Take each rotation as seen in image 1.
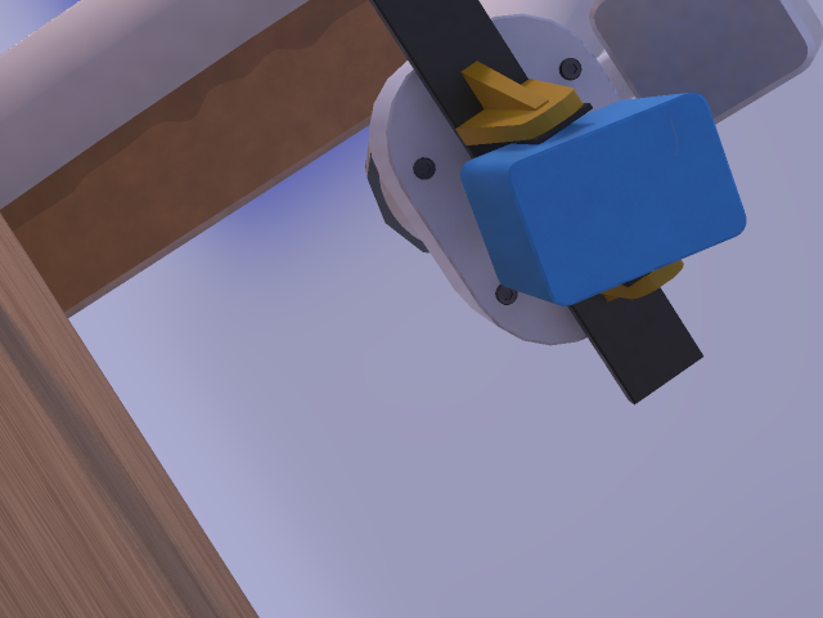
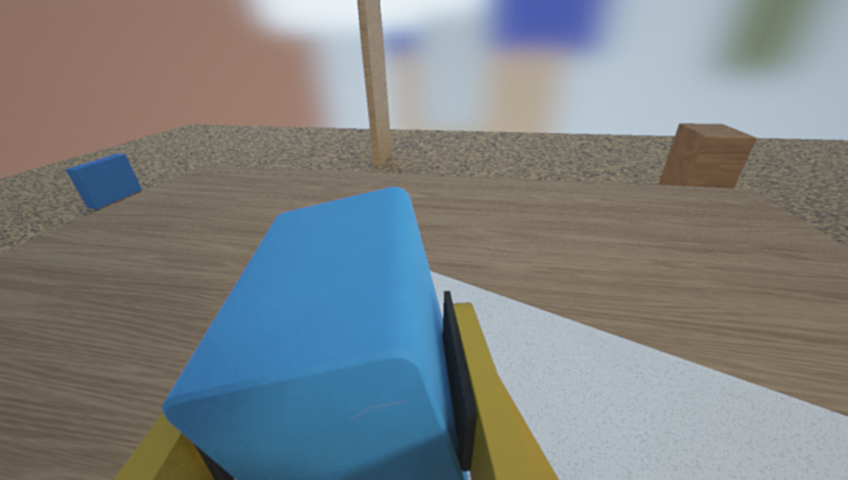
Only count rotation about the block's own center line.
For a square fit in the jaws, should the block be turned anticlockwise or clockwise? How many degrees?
Anticlockwise, 13°
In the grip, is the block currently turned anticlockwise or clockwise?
Clockwise
